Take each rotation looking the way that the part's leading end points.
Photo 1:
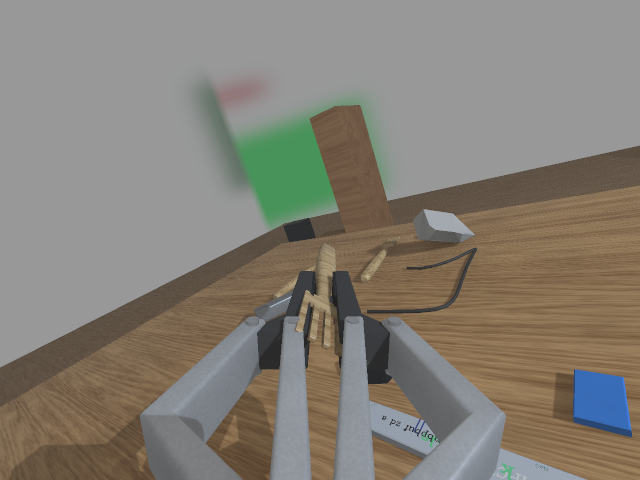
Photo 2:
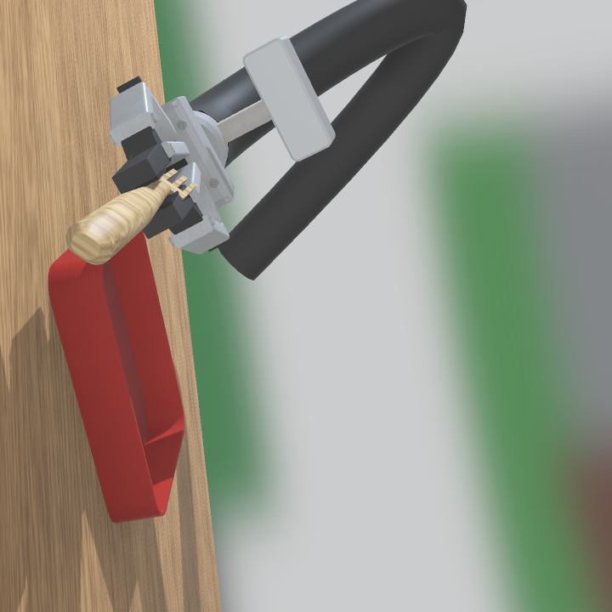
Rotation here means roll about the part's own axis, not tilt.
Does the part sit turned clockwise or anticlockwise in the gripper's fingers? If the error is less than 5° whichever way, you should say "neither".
Clockwise
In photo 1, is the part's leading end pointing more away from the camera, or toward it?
Away
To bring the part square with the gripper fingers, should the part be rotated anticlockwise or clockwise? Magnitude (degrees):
28.0° anticlockwise
